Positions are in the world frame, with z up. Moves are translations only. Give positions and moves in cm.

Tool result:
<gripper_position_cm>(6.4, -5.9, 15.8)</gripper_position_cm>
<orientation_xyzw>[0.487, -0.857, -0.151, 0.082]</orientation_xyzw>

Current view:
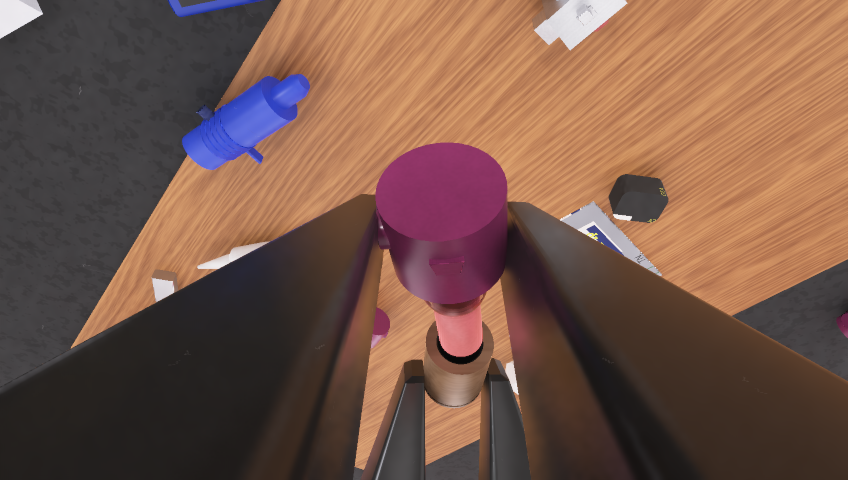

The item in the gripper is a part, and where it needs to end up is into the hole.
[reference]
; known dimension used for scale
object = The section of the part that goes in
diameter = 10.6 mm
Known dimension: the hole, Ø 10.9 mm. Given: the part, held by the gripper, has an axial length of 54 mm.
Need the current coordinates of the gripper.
(6.4, -5.9, 15.8)
